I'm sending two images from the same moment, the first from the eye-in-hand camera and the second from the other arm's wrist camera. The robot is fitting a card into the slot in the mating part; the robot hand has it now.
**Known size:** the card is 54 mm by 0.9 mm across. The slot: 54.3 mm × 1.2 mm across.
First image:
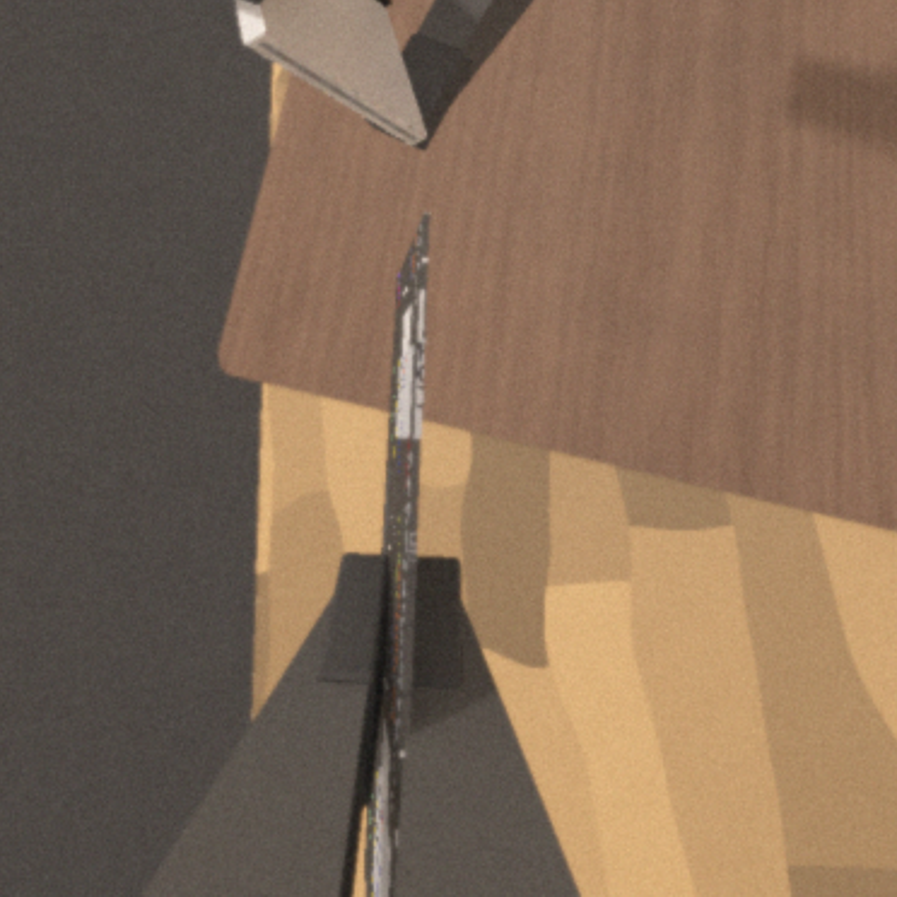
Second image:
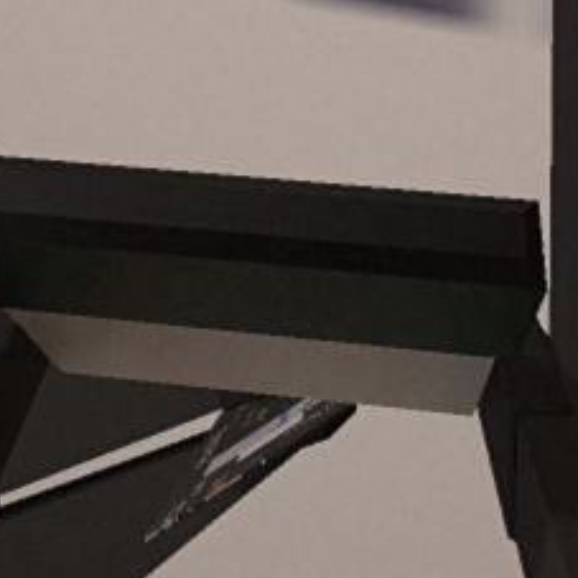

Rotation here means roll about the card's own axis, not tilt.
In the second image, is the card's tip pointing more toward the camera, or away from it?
Toward

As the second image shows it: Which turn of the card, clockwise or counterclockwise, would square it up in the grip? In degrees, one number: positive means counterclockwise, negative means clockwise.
-7

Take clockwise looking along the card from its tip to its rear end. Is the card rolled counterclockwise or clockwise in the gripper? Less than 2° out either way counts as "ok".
Counterclockwise

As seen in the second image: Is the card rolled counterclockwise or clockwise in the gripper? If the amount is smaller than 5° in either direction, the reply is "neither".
Counterclockwise

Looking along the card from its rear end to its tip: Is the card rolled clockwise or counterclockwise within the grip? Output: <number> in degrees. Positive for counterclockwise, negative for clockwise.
-7
